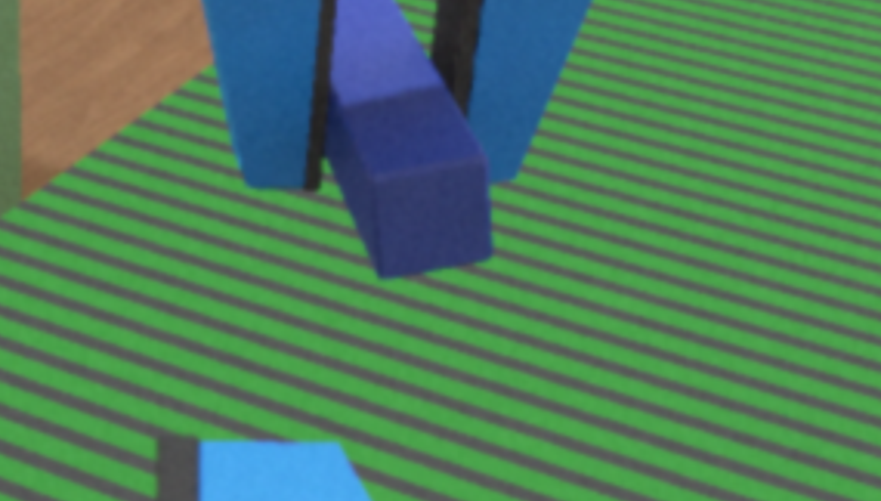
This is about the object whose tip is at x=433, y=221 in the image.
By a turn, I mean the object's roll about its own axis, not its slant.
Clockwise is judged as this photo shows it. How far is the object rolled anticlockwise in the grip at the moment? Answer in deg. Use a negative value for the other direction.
10

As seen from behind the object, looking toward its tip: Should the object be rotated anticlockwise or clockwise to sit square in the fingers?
Anticlockwise

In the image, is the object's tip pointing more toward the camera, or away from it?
Toward

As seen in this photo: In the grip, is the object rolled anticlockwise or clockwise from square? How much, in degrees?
Anticlockwise, 10 degrees
